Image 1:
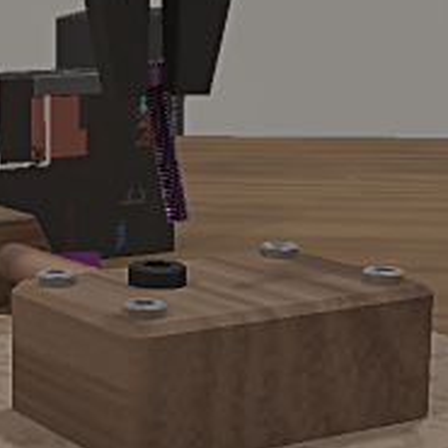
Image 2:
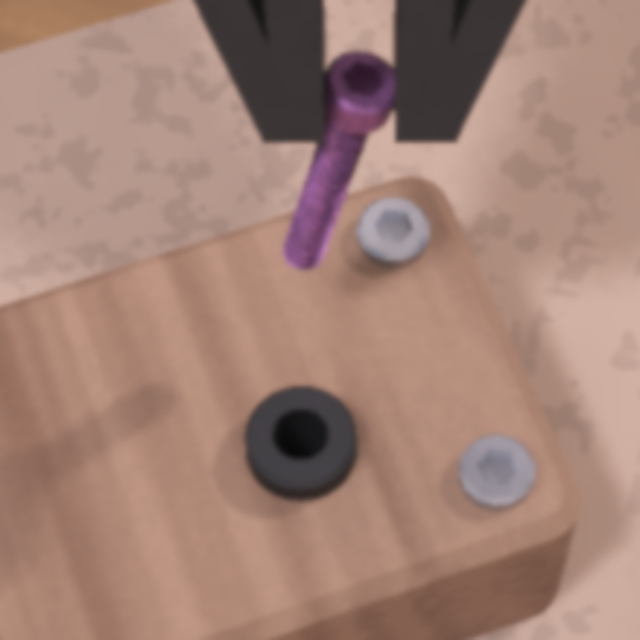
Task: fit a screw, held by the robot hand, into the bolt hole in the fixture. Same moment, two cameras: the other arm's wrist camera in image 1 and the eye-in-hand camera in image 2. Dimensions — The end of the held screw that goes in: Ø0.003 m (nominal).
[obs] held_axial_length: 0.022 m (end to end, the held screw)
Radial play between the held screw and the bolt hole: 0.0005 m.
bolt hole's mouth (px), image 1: (157, 264)
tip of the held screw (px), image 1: (178, 220)
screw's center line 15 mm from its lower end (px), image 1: (158, 111)
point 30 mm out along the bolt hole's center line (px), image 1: (160, 53)
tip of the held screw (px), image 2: (302, 253)
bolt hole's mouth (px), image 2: (300, 434)
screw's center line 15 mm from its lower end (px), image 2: (343, 137)
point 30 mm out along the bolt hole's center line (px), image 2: (286, 226)
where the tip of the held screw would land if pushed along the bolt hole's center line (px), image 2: (305, 307)
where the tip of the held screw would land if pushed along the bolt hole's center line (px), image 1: (177, 280)
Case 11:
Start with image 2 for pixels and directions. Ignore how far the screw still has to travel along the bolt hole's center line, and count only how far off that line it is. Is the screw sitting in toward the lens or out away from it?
out
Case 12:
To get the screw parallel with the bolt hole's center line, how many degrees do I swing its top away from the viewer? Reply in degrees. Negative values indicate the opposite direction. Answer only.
0
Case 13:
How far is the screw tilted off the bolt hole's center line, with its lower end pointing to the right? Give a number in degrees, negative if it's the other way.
-11
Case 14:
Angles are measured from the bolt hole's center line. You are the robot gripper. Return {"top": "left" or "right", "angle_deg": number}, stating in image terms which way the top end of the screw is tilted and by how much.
{"top": "right", "angle_deg": 11}
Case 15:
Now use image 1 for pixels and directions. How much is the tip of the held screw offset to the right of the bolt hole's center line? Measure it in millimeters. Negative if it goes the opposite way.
3
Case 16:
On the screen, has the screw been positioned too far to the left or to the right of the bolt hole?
It has been positioned too far to the right.
